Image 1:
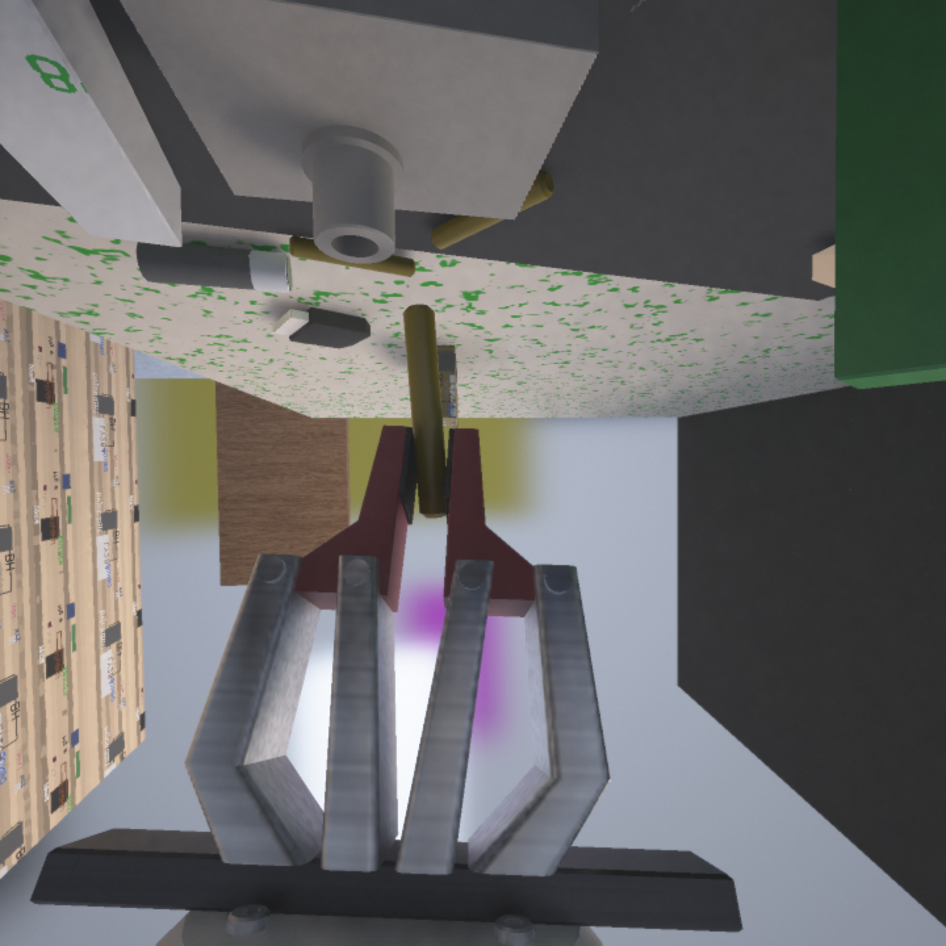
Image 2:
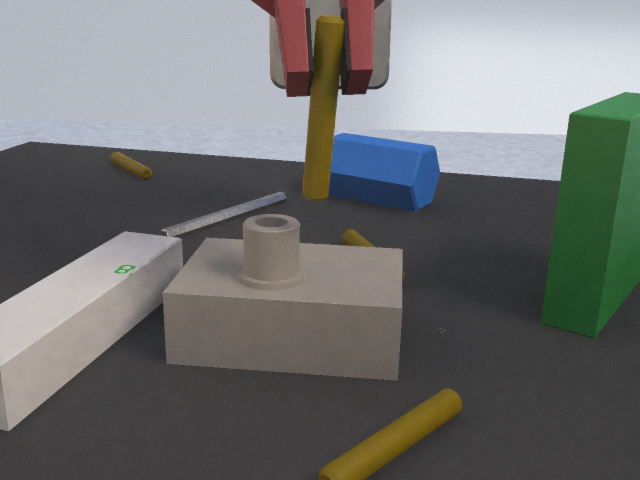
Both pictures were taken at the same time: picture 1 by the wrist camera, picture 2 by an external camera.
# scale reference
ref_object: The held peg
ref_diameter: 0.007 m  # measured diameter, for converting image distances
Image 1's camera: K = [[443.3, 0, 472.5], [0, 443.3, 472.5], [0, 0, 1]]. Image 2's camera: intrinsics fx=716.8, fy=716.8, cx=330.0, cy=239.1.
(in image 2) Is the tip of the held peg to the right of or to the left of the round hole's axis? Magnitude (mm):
11.9 mm right
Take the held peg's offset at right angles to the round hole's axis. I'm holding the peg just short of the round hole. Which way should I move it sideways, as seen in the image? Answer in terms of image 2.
Left.
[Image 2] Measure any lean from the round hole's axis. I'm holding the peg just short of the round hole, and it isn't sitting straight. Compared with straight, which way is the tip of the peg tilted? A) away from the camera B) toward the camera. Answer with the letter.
A
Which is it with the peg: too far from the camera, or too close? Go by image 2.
Too close to the camera, 7.9 mm.
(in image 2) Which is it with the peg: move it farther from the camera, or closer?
Move it farther from the camera, 7.9 mm.
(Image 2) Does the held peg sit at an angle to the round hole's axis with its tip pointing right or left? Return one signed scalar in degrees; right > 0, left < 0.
-4
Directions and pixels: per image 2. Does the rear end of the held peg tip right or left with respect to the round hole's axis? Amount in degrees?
4° right
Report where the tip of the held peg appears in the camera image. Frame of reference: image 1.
(418, 307)
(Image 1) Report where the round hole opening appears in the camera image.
(355, 246)
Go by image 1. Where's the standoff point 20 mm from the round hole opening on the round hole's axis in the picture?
(357, 346)
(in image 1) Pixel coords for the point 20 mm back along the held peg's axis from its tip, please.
(425, 398)
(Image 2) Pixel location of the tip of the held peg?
(314, 198)
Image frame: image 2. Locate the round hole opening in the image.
(271, 222)
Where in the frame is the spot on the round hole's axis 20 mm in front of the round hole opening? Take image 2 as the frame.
(271, 152)
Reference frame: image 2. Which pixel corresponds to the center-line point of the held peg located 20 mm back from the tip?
(321, 125)
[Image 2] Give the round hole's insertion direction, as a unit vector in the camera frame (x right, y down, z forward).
[-0.03, 0.94, 0.33]
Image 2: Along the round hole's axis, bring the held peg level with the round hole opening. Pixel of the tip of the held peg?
(314, 231)
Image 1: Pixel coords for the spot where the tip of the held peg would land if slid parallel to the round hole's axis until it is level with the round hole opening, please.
(417, 264)
